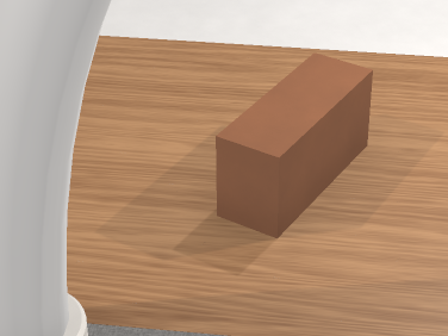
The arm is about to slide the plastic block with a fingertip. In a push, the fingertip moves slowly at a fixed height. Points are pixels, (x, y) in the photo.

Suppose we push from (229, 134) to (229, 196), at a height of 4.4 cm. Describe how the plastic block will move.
It slides, and turns counterclockwise by about 15° (seen from above).
